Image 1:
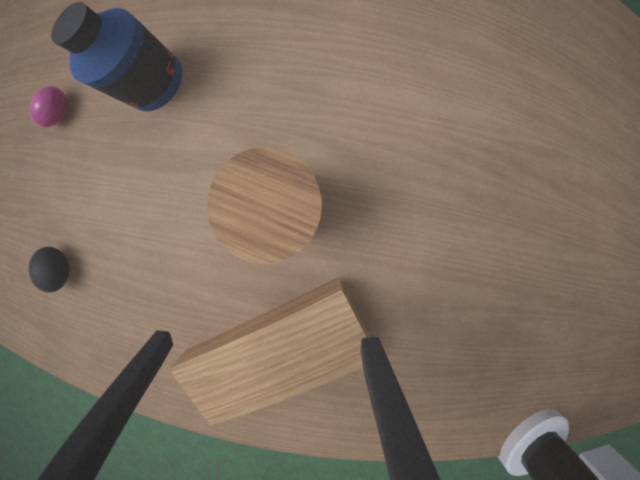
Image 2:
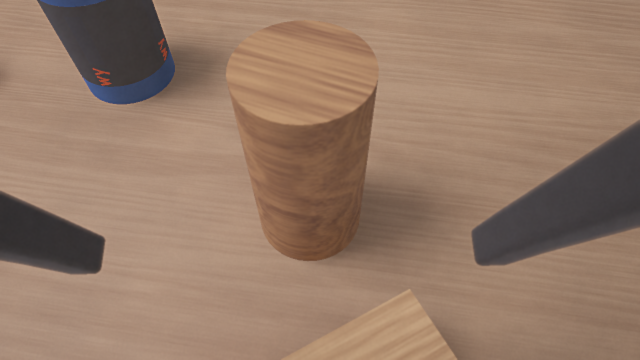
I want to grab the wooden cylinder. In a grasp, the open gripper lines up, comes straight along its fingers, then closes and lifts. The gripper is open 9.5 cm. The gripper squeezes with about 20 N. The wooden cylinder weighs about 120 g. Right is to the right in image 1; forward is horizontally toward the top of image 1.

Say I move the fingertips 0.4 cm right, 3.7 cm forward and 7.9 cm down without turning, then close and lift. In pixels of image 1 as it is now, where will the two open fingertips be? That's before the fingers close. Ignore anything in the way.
(219, 246) and (353, 246)

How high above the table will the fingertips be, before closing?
1.8 cm

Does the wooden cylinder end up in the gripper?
No
